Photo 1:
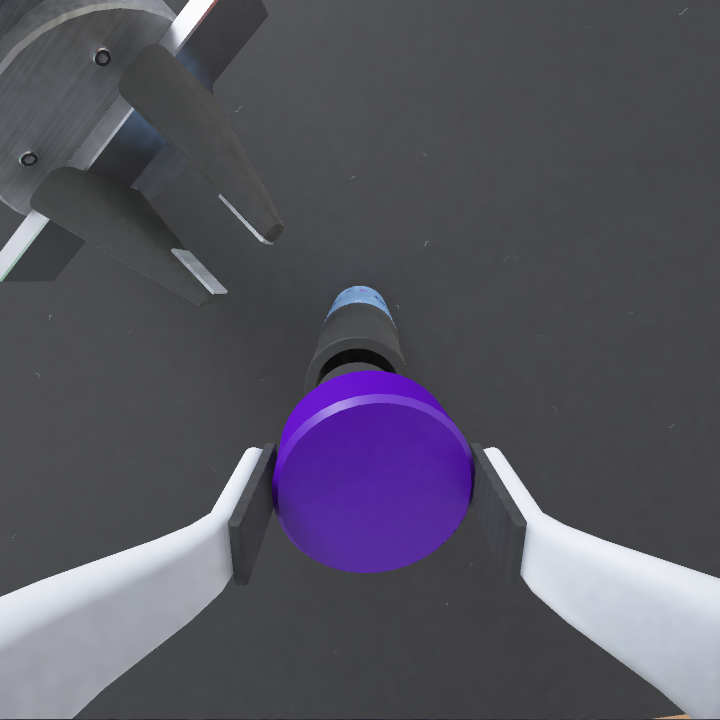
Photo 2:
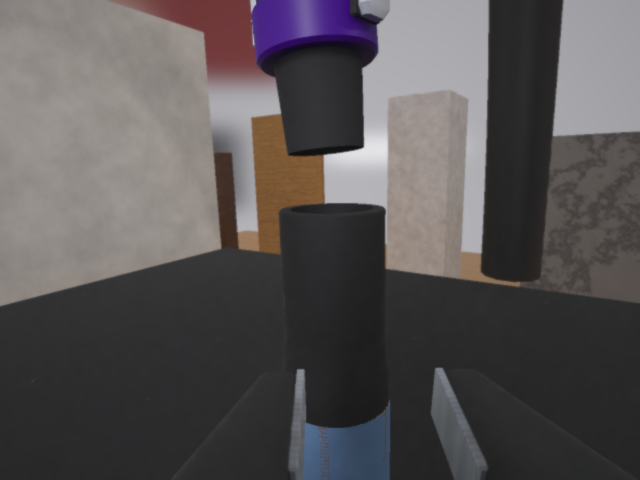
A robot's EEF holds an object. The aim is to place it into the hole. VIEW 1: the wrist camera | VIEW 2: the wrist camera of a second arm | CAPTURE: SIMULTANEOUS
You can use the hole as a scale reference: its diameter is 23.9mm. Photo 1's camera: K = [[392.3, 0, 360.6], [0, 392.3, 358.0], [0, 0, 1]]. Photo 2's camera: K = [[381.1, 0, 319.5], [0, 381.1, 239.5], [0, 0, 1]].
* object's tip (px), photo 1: (356, 403)
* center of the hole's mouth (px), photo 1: (357, 388)
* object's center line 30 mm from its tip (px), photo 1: (371, 470)
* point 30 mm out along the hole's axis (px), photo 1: (356, 437)
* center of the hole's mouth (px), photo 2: (331, 208)
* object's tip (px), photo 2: (325, 151)
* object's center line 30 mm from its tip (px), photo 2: (315, 36)
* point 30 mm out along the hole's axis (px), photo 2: (329, 98)
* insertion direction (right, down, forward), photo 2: [0.03, 0.98, 0.20]
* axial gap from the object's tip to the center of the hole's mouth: 1.6 cm
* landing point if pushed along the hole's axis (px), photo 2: (327, 209)
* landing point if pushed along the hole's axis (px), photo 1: (357, 382)

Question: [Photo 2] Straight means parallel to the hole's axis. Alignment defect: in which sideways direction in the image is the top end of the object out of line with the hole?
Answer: Left

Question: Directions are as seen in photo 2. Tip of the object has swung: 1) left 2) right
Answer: 2

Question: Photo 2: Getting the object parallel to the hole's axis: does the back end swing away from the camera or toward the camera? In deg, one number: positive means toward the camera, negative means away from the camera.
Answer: 4

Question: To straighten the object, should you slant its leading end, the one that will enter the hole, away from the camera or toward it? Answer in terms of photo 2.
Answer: away

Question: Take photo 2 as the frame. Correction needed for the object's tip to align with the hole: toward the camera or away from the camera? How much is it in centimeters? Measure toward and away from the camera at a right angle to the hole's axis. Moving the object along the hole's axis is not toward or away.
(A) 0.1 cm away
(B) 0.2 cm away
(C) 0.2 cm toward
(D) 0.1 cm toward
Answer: B

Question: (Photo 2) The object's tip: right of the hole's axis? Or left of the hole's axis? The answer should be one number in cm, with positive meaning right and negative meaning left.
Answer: -0.1

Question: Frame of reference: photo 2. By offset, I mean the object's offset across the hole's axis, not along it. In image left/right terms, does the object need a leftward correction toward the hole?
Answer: No
